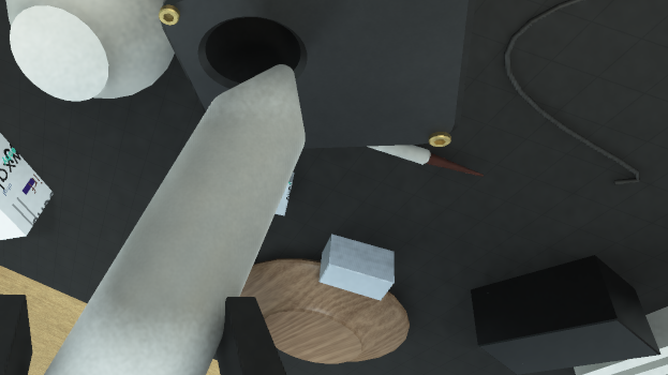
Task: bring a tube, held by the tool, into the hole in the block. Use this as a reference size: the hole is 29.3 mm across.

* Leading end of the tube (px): (282, 73)
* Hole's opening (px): (250, 58)
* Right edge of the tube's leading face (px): (294, 76)
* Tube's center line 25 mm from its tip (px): (254, 128)
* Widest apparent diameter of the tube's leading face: 23 px
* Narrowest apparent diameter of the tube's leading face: 18 px
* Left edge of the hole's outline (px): (204, 53)
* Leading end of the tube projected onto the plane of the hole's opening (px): (284, 64)
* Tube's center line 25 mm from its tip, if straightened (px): (274, 140)
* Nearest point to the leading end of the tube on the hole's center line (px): (249, 67)
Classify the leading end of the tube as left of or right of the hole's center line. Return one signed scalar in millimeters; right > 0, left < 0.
10.2
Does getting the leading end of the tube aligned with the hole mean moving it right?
No
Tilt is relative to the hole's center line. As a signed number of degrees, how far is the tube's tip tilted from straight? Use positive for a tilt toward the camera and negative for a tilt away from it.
-7°
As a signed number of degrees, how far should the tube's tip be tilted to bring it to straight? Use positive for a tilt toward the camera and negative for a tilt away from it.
+7°
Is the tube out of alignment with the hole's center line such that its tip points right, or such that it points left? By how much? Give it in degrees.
Right, 13°
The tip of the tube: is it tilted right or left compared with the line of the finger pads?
Right
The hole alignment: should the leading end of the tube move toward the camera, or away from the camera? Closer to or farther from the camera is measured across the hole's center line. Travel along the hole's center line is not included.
Toward
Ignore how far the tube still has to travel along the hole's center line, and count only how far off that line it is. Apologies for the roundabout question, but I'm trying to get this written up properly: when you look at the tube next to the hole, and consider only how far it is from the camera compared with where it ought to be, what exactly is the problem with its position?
It's too far from the camera
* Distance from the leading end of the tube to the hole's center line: 10.3 mm
